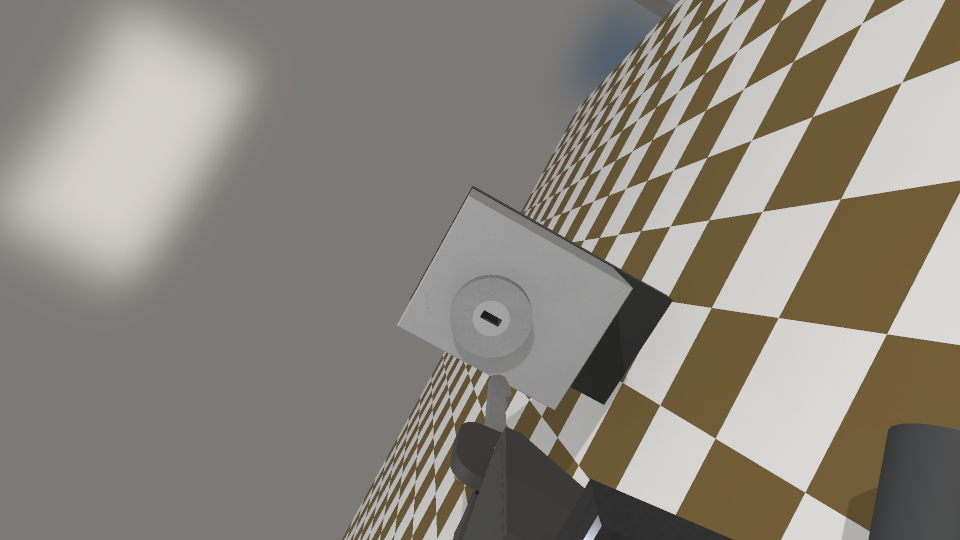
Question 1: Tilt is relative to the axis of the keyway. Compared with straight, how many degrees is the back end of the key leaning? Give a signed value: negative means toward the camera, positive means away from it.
+3°
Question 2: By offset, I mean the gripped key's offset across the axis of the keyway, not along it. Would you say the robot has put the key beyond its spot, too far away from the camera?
Yes
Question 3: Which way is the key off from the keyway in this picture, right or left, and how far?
Right, 2.9 mm
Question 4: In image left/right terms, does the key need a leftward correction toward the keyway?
Yes
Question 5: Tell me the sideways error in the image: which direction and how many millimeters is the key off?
Right, 2.9 mm
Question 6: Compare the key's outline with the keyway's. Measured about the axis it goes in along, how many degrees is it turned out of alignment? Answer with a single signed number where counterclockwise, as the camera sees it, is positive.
+5 degrees
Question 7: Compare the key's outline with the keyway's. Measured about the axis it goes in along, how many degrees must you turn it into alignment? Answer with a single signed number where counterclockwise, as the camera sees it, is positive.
-5 degrees
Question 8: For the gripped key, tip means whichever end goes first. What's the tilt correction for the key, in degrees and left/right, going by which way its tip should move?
2° left
